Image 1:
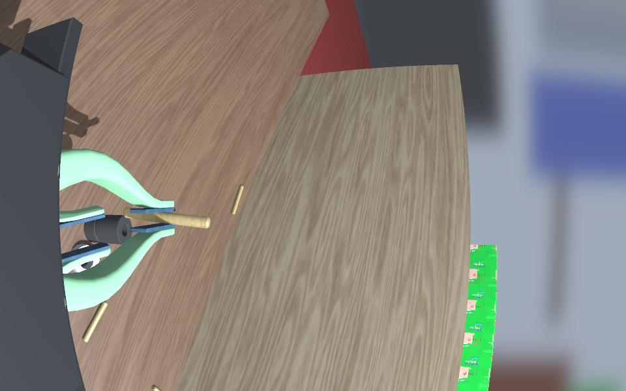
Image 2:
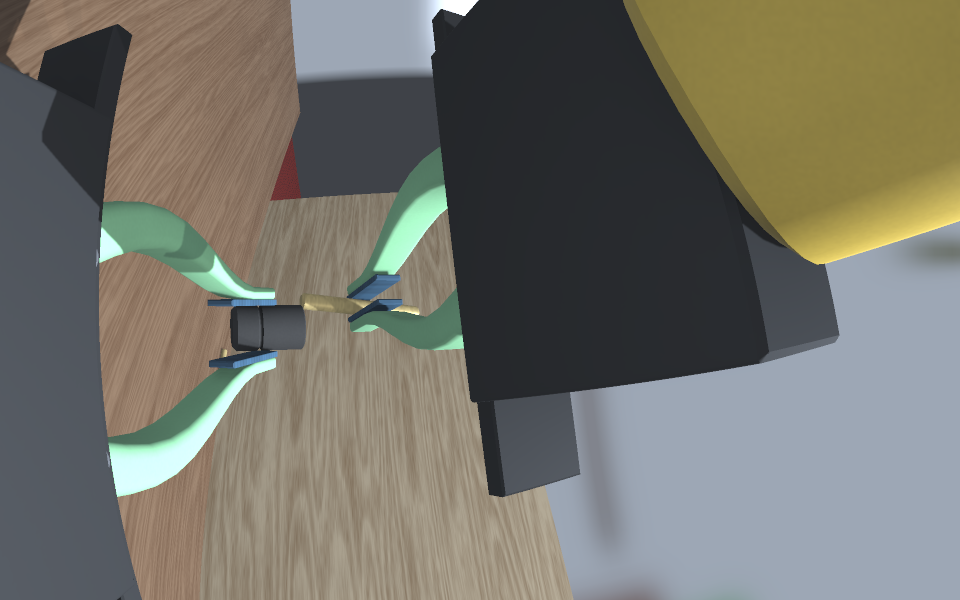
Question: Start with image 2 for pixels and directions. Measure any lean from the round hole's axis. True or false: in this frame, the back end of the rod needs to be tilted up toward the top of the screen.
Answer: True

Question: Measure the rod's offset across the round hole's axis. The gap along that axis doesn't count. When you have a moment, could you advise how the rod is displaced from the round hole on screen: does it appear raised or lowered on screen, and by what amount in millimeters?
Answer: Raised, 9.8 mm

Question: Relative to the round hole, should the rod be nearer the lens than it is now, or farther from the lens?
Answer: Nearer

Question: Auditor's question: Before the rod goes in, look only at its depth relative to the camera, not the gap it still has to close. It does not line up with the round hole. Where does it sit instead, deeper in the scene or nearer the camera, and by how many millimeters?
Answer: Deeper in the scene, 2.0 mm

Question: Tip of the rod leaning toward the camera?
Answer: Yes
